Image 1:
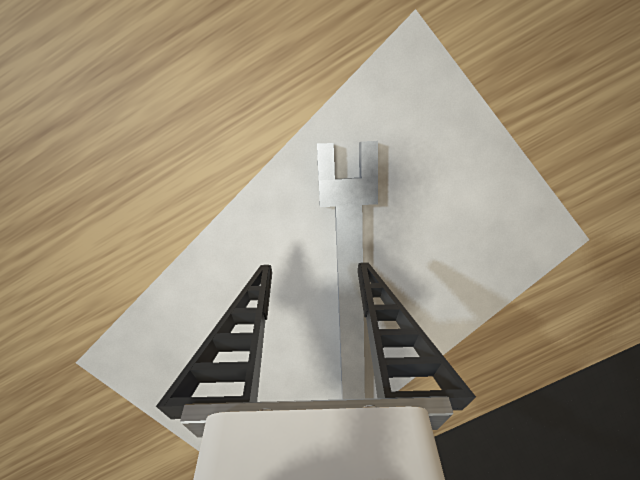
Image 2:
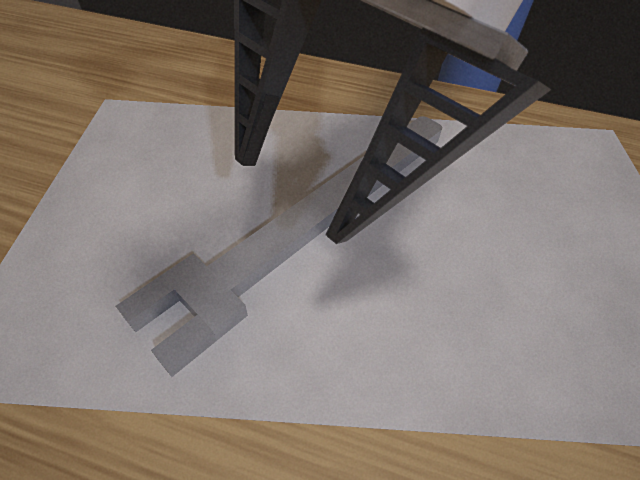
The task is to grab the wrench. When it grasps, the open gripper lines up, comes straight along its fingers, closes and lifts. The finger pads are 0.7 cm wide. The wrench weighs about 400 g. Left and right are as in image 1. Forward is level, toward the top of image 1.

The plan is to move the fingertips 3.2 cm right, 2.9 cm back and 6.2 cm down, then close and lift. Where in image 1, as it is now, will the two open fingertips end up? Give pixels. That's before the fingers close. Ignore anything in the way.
(325, 276) and (386, 275)

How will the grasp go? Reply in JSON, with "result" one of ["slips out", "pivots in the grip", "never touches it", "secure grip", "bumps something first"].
{"result": "secure grip"}

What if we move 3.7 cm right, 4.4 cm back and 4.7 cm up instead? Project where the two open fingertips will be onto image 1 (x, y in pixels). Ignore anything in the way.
(348, 404) and (457, 401)

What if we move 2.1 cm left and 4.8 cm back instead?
(238, 348) and (318, 346)

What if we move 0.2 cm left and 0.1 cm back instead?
(268, 270) and (354, 268)

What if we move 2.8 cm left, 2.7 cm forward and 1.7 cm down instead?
(225, 213) and (306, 212)

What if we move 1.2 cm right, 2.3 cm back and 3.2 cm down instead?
(297, 285) and (367, 284)

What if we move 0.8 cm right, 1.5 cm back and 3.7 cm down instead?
(292, 270) and (361, 268)

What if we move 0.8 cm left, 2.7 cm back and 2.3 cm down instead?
(265, 296) and (338, 294)
